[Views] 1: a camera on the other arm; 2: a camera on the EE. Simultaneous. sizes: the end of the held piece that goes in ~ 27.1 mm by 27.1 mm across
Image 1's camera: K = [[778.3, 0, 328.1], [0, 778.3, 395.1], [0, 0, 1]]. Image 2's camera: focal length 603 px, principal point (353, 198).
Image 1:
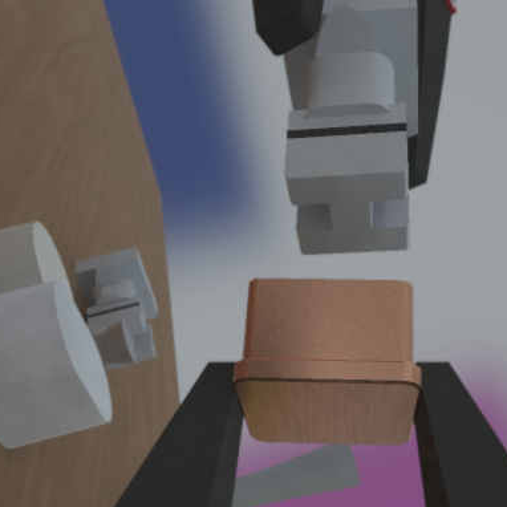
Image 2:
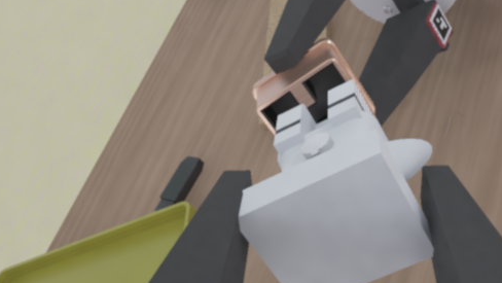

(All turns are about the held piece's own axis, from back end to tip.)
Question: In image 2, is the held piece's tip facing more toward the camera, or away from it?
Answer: away

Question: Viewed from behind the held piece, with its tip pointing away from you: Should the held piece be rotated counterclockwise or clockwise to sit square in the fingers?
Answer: clockwise

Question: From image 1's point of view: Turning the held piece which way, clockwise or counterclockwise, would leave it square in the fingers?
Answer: counterclockwise

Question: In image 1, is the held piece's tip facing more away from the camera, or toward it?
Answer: toward
